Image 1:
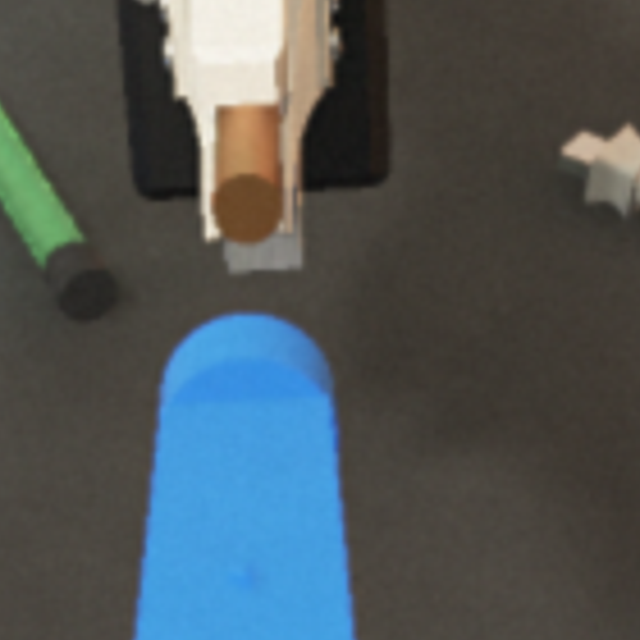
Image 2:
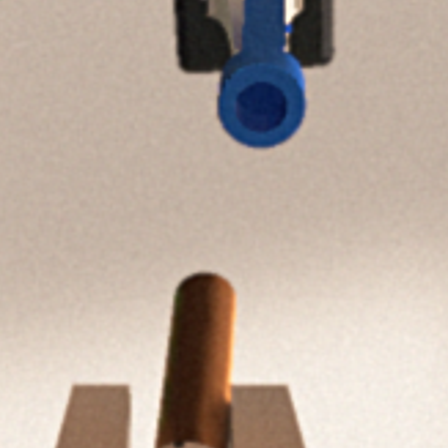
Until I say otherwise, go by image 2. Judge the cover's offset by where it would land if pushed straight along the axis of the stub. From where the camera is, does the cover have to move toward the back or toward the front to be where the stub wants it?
back
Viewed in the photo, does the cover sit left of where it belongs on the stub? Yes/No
No
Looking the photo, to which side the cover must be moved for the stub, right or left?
Left
